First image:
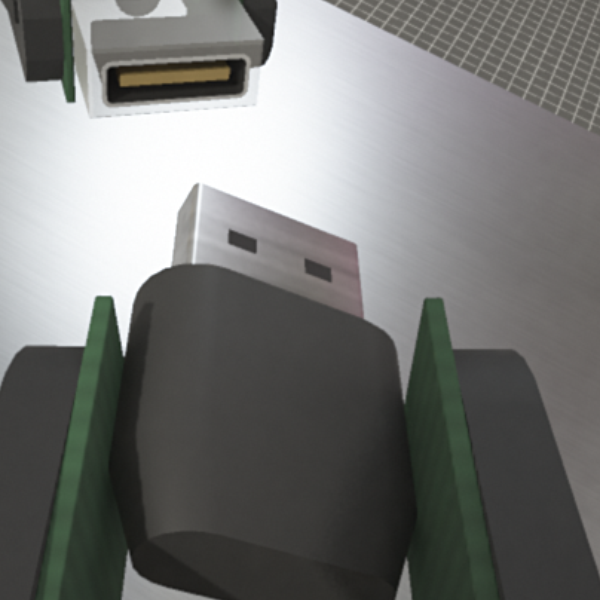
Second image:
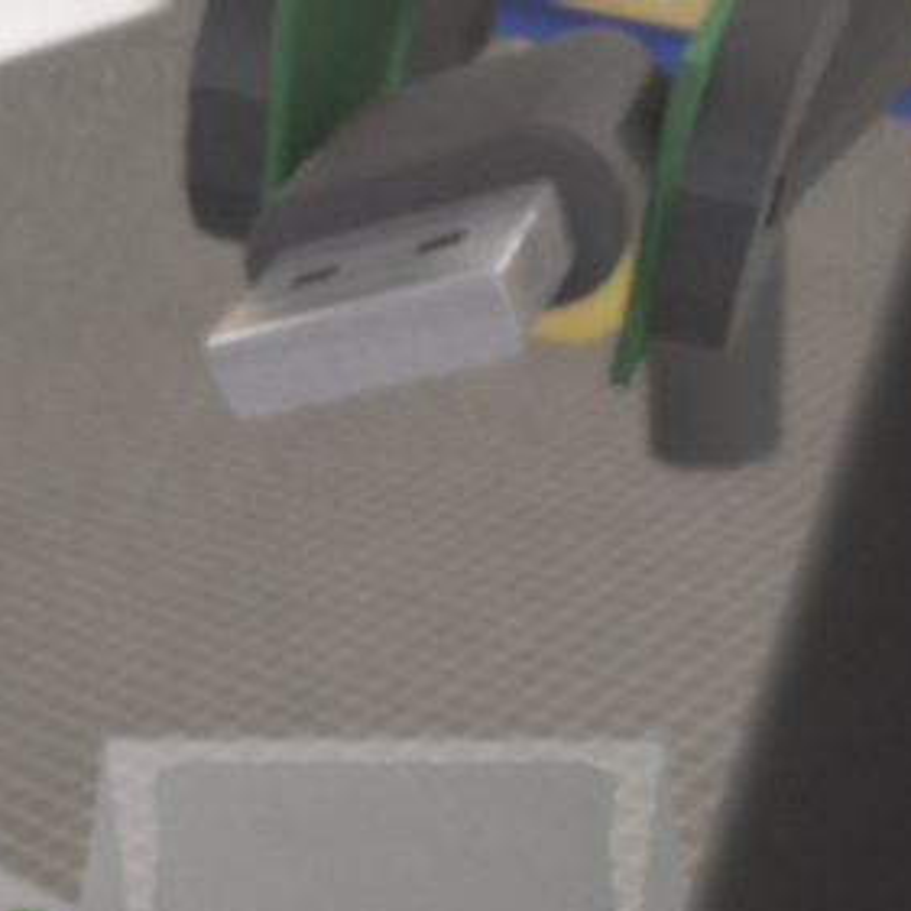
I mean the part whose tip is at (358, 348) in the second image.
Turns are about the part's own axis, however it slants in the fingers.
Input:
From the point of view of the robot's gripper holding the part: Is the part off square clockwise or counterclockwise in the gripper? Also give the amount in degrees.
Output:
27.5° clockwise
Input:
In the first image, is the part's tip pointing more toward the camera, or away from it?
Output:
Away
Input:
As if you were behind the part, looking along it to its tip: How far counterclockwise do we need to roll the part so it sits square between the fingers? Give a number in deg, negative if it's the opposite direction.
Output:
27.5
